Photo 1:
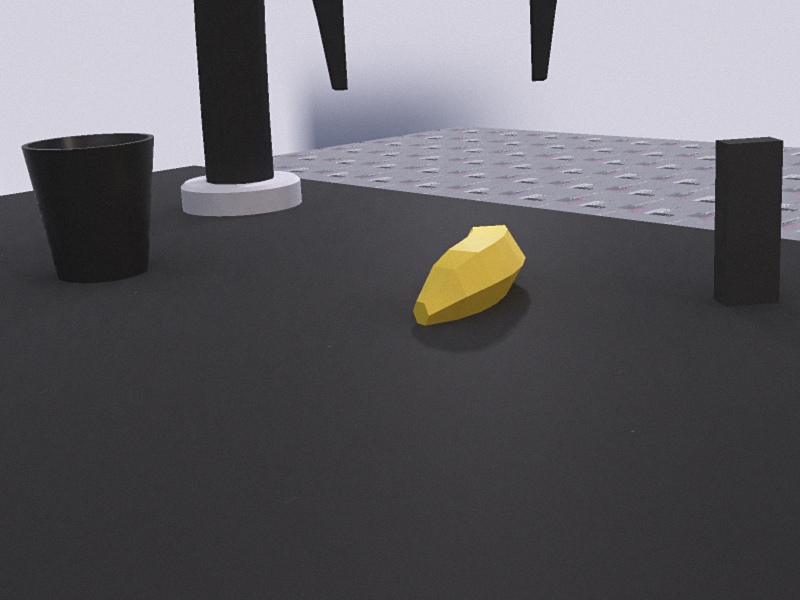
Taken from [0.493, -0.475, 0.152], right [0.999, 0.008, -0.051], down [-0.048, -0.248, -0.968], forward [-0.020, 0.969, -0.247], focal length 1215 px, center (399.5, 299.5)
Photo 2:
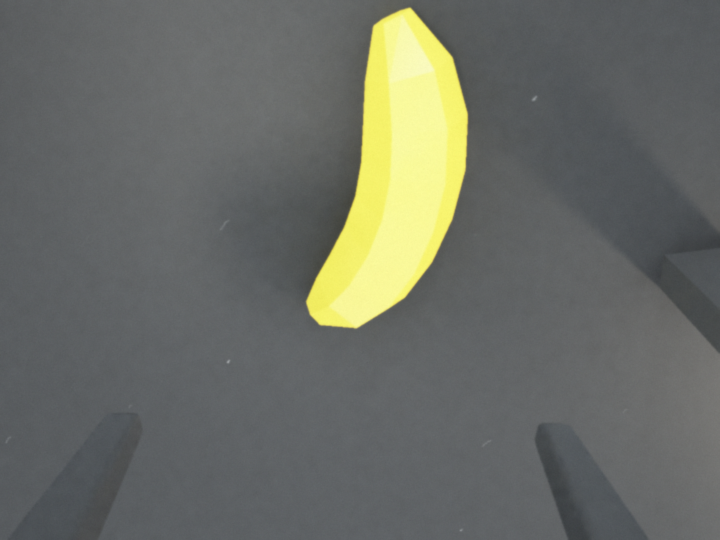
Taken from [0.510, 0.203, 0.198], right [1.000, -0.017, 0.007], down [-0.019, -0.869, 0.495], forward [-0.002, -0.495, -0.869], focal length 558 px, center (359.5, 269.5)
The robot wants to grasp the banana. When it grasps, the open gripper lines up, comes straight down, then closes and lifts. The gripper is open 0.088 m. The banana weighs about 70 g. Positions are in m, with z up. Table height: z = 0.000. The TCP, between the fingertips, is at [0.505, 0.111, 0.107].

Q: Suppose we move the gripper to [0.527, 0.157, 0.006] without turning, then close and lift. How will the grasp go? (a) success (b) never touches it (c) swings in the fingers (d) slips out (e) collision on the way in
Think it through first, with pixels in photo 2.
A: Open fingertips: [278, 104] and [537, 113]
Their height above the table: 0.006 m
Way in: clear.
The fingers overlap it by 0.023 m from their tips.
Width at the pads: 0.033 m
Once gripped, the pads press on it head-on.
Weight: about 70 g
Center of mass: [392, 203], 0.031 m horizontally from the middle of where it's gripped
The pads can hold that.
Answer: a

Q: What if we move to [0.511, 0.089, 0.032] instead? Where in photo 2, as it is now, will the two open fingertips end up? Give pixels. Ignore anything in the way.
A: [241, 314] and [485, 321]

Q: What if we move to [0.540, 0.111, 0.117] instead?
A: [295, 456] and [717, 465]
